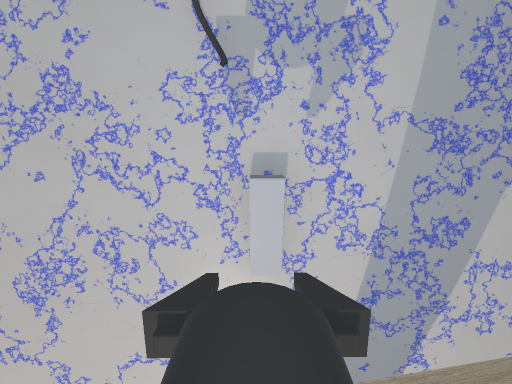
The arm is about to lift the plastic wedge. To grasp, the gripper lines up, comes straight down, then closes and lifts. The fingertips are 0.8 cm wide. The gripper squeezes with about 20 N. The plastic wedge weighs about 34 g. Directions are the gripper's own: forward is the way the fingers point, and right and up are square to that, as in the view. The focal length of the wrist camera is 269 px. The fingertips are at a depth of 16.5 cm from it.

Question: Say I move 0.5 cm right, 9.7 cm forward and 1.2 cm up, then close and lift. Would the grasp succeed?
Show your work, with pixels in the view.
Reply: Open fingertips: (237, 214) and (285, 213)
Their height above the table: 0.4 cm
Way in: clear.
The fingers overlap it by 1.1 cm from their tips.
Width at the pads: 3.0 cm
Once gripped, the pads press on it head-on.
Weight: about 34 g
Center of mass: (266, 215), 0.1 cm horizontally from the middle of where it's gripped
The pads can hold that.
Answer: Yes.
